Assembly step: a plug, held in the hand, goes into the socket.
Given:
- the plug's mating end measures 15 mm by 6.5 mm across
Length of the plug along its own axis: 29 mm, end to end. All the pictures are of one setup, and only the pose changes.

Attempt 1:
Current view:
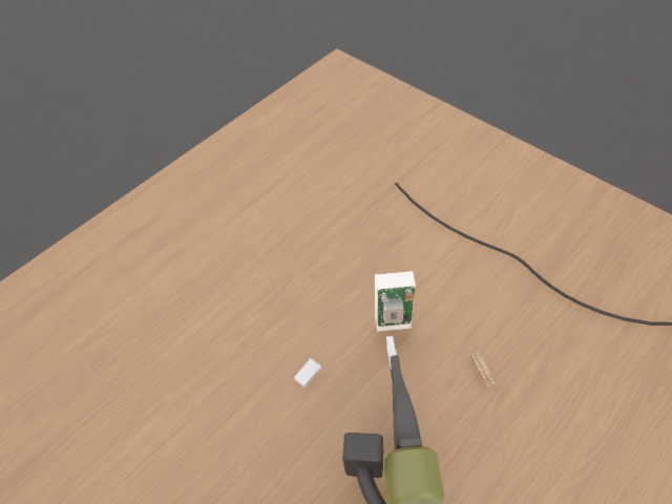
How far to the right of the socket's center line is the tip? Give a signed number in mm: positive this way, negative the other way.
-8.6
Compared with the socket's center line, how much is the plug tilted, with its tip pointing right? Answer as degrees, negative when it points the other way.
-1
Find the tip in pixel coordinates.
[389, 340]
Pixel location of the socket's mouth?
[394, 316]
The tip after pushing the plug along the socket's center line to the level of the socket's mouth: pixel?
[385, 316]

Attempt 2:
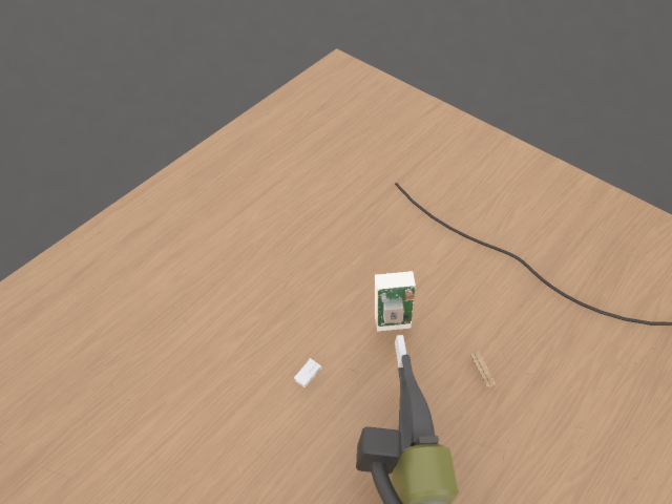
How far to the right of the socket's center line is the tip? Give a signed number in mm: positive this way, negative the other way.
+1.2
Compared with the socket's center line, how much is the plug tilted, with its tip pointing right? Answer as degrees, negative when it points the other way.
0
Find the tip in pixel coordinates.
[398, 338]
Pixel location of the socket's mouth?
[394, 316]
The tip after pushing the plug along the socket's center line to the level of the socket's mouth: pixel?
[395, 318]
